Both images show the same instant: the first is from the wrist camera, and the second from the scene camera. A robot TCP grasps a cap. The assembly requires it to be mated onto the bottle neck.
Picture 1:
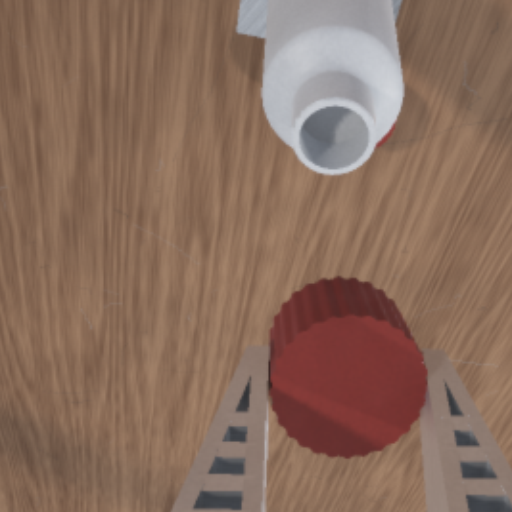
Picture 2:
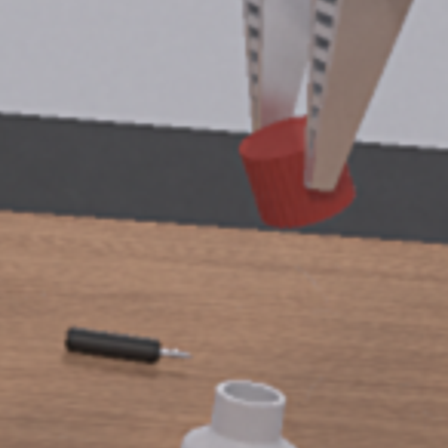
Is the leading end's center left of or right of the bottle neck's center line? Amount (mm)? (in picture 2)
right, 6.8 mm
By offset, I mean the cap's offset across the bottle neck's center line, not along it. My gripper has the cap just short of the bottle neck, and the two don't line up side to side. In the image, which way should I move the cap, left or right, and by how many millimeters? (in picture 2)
Left, 6.8 mm
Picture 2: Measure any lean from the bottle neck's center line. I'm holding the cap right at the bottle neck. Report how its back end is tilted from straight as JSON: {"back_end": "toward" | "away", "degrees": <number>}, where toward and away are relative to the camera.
{"back_end": "toward", "degrees": 11.2}
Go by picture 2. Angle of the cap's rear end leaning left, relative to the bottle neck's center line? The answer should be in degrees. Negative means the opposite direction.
23.8
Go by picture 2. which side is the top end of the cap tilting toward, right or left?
left
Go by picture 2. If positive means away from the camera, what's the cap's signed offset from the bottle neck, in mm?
+3.9 mm
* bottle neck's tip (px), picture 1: x=334, y=138
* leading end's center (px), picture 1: x=337, y=343
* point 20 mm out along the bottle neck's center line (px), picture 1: x=336, y=201
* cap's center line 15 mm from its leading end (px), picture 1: x=346, y=380
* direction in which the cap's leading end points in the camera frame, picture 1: [-0.05, -0.48, 0.88]
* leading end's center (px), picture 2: x=307, y=204
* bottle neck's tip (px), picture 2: x=251, y=393
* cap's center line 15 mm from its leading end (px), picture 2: x=290, y=150
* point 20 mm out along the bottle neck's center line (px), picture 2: x=262, y=316
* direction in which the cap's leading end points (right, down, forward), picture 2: [0.33, 0.90, 0.28]
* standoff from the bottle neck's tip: 48.6 mm
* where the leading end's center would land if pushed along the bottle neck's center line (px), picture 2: x=279, y=392
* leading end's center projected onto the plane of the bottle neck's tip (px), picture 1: x=332, y=172
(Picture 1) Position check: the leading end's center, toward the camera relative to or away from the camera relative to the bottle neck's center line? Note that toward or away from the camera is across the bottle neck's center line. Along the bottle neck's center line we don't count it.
away
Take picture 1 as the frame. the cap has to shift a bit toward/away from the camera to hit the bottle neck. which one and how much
toward, 7.8 mm
